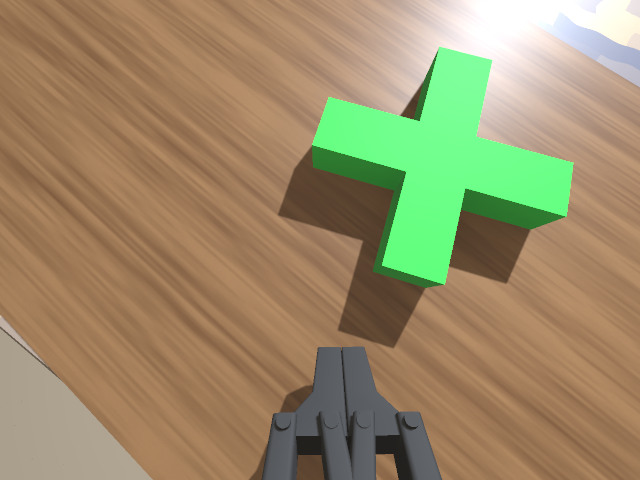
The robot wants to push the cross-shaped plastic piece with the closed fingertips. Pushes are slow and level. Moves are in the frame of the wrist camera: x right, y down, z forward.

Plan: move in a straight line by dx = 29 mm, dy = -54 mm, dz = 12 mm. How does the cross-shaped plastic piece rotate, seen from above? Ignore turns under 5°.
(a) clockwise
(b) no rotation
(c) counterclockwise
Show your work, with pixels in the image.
The push goes from (340, 357) to (401, 227).
In the image, it goes mostly up.
The center of mass is at (432, 165).
The push's line passes through the center of mass.
Pushing up, through the center of mass, slides it with almost no turn.
Answer: b
